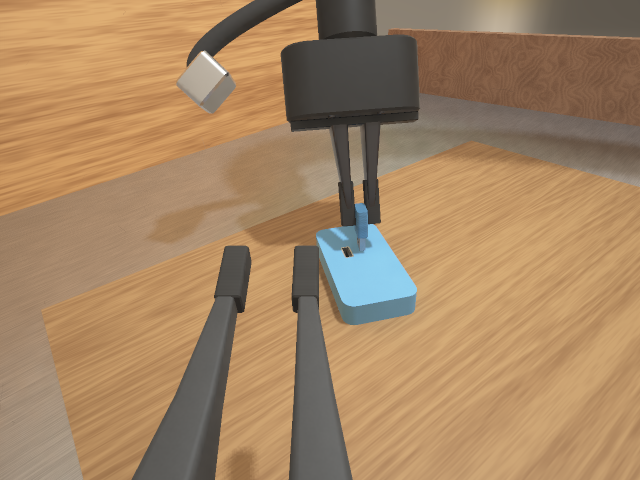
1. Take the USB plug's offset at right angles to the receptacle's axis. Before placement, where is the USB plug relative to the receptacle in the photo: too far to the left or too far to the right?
It's too far to the right.
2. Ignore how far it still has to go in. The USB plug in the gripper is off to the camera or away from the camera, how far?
Away from the camera, 4 mm.
